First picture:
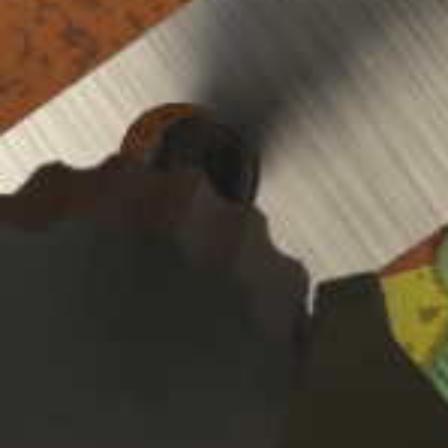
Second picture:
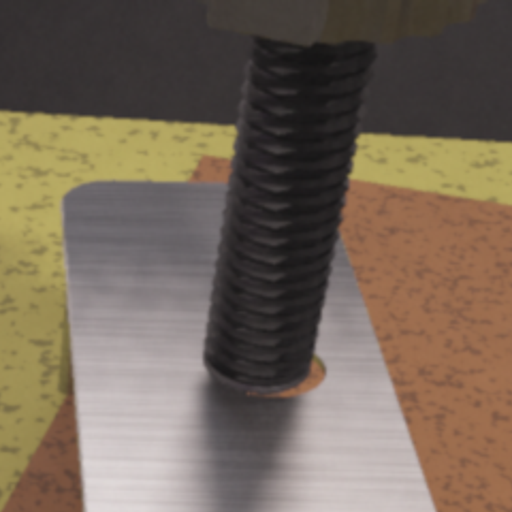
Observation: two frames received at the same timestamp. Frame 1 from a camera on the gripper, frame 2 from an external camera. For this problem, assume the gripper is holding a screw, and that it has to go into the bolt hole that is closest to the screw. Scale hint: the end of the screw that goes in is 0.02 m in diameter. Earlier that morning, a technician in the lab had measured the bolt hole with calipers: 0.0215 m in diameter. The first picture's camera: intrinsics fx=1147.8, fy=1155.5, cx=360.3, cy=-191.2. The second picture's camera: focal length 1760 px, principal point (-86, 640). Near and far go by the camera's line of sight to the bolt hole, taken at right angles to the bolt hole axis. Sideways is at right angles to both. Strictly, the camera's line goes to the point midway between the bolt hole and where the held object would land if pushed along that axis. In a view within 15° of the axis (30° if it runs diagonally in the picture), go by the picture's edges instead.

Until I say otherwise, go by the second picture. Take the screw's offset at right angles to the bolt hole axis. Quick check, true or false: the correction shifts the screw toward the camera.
False
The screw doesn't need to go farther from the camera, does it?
Yes, it does.
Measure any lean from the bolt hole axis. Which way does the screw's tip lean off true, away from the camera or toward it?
Away
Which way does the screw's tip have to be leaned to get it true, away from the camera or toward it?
Toward
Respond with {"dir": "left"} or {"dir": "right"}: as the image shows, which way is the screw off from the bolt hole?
{"dir": "left"}
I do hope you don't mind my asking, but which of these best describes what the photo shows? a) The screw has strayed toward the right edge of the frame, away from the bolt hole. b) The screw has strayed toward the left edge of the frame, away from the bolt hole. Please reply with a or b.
b
